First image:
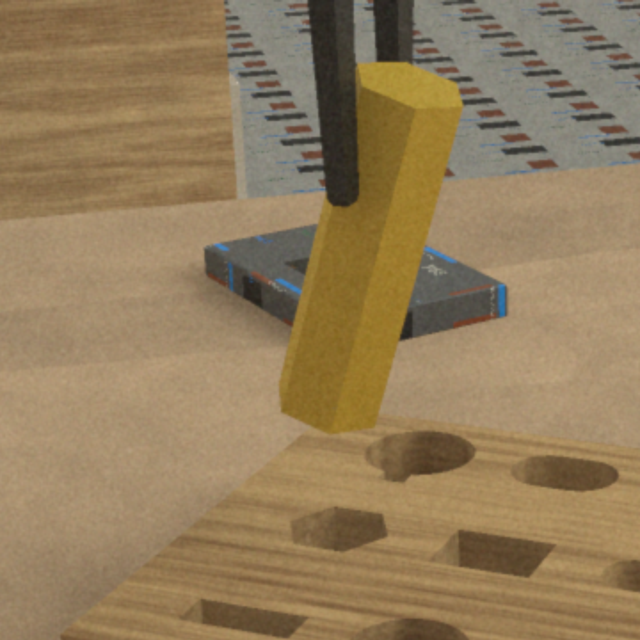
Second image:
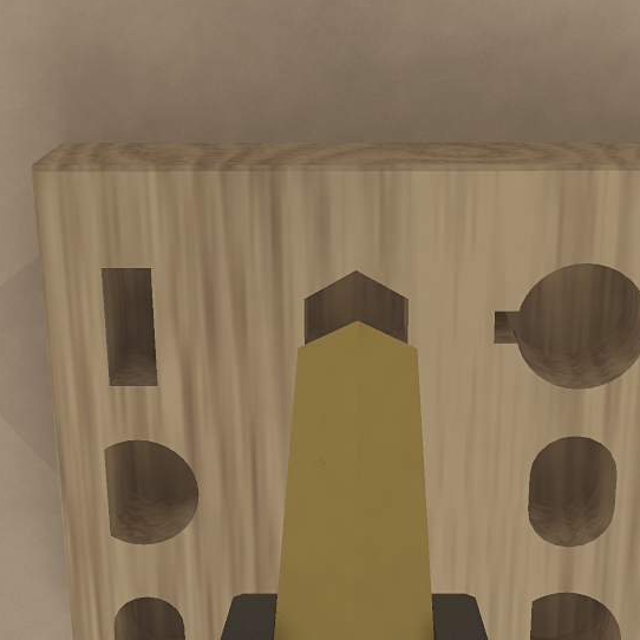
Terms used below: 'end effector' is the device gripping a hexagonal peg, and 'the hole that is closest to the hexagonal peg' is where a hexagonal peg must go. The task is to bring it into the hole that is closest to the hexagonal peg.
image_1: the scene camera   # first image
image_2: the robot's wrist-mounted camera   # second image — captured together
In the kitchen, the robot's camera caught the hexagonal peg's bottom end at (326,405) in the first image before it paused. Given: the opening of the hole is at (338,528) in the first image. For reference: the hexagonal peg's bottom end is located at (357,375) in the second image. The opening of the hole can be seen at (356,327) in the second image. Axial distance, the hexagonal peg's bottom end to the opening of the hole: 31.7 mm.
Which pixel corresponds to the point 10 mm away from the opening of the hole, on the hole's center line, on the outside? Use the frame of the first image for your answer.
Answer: (336,491)
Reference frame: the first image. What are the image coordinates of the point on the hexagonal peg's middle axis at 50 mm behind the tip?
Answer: (375,218)
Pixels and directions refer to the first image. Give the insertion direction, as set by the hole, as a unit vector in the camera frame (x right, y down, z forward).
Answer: [0.02, 0.91, 0.41]
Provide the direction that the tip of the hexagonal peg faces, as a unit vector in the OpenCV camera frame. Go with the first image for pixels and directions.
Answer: [-0.26, 0.83, 0.50]
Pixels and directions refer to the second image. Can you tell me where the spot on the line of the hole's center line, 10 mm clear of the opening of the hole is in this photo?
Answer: (356,343)
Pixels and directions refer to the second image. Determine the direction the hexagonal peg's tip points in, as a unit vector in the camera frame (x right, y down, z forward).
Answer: [0.01, -0.57, 0.82]
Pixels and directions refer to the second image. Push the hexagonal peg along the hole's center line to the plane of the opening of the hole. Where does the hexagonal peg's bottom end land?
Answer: (357,320)
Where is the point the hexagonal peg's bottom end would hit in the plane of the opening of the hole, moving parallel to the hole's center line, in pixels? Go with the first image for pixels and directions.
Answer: (332,527)
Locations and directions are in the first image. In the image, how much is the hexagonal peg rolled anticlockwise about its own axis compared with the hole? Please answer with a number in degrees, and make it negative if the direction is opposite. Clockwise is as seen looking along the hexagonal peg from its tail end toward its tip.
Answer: 0
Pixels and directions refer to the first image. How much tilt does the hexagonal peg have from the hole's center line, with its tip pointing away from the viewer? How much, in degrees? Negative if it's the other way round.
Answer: 9
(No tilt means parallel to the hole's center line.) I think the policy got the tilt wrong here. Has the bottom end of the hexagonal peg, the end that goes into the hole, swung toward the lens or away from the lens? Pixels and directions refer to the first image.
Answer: away
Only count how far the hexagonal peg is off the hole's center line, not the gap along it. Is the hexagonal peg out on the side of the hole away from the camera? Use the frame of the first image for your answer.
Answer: Yes
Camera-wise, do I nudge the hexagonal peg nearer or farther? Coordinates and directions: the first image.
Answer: nearer
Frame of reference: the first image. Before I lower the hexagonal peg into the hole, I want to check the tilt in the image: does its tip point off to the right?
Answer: No
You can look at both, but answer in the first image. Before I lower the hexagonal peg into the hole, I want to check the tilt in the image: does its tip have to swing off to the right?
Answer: Yes
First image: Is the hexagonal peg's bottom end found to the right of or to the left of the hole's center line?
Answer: Left
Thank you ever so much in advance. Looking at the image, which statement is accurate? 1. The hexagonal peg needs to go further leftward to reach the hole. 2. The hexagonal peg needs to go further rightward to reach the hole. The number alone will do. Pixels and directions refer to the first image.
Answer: 2
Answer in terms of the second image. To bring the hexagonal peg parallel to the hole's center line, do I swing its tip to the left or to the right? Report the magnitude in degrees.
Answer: Left, 1°
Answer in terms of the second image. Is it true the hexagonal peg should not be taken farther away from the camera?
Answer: No
